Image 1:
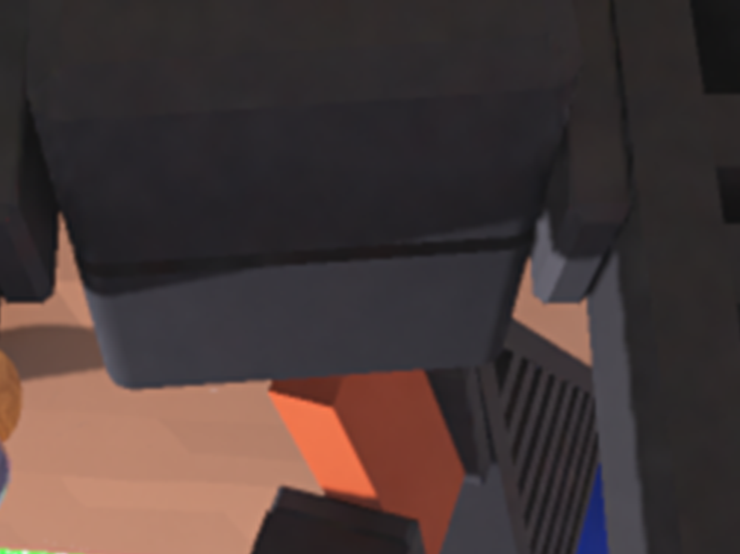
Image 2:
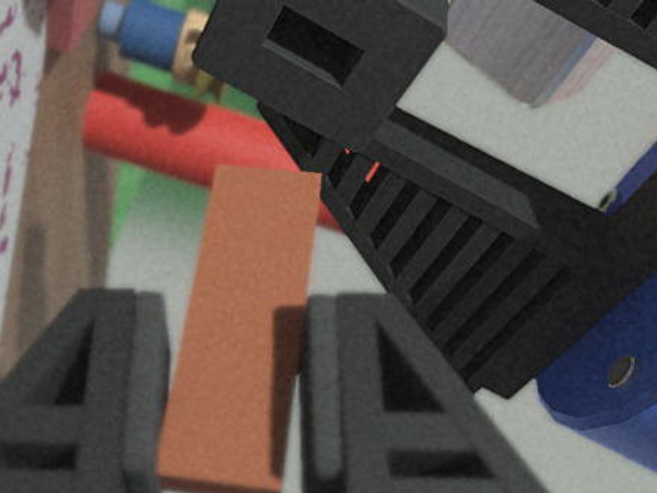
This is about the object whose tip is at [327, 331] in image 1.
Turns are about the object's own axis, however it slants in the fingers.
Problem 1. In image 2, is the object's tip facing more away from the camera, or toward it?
Away
